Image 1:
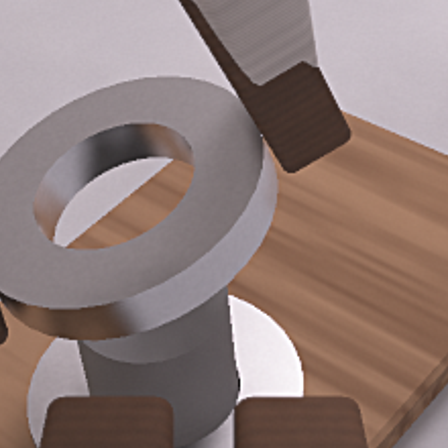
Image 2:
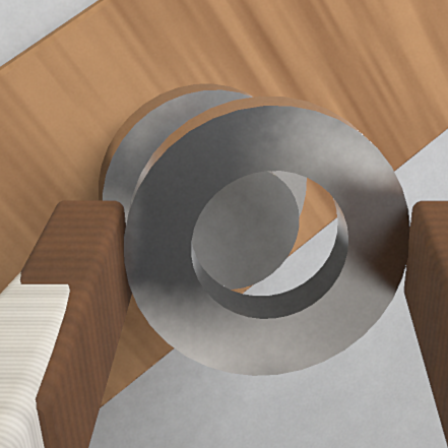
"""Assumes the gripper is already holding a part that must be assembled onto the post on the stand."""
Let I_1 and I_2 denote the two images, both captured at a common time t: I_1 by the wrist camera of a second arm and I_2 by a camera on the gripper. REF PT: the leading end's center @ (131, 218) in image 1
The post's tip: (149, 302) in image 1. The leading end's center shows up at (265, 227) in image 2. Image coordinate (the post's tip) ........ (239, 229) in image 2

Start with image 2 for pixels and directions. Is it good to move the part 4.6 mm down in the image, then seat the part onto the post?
Not yet. Swing the part's tail end 13.4° right, pivoting on its leading end. Then make that move, and slide it straight on.

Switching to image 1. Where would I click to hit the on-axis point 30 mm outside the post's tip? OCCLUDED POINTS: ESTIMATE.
(117, 118)

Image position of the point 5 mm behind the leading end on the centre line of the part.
(117, 191)

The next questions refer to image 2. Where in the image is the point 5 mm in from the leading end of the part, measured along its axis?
(269, 242)

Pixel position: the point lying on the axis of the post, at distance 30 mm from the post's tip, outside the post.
(320, 327)

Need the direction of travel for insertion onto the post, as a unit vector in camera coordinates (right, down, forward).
[-0.35, -0.21, 0.91]

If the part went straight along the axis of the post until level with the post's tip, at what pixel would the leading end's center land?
(241, 201)

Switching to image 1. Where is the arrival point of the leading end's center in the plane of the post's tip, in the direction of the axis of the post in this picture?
(142, 277)

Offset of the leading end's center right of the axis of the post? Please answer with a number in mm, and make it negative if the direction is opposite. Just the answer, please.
-0.4
